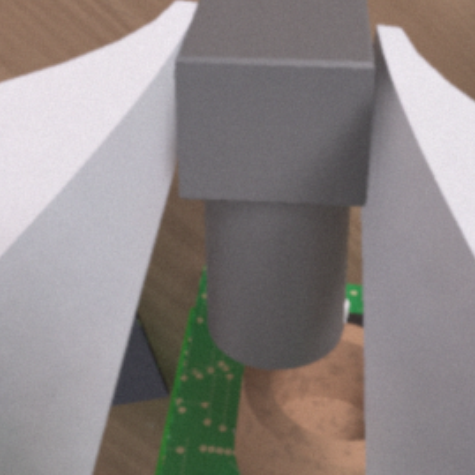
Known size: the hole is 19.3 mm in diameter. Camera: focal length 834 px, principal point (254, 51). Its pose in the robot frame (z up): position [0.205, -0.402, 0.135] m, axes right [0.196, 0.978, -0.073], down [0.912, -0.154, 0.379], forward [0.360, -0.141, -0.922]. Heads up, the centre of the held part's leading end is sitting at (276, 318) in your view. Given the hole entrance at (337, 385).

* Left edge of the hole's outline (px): (271, 372)
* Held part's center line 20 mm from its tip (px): (277, 197)
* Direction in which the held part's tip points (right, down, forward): [0.00, 0.92, 0.40]
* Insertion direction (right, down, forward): [-0.10, 0.92, 0.39]
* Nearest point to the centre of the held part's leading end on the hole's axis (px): (347, 331)
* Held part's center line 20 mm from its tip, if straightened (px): (293, 196)
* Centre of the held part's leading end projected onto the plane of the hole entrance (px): (268, 373)

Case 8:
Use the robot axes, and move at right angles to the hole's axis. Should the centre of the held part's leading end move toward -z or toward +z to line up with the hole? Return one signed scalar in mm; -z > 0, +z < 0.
-1

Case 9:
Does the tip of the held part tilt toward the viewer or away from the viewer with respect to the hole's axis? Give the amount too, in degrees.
Away, 2°

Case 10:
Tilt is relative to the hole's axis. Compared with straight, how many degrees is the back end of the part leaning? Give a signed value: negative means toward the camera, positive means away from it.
-2°

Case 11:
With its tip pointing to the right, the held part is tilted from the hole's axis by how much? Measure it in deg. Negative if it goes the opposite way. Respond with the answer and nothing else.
6

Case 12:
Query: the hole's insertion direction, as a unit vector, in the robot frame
[0.96, -0.29, 0.00]
